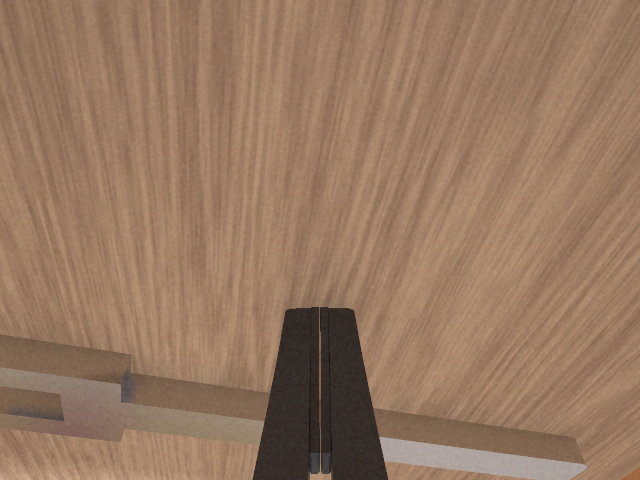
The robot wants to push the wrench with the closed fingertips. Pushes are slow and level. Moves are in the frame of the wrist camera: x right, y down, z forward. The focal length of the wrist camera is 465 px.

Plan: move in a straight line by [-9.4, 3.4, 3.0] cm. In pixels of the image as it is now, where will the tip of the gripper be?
[43, 402]

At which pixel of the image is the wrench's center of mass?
[289, 422]

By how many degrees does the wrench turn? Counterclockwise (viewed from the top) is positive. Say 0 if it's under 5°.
18
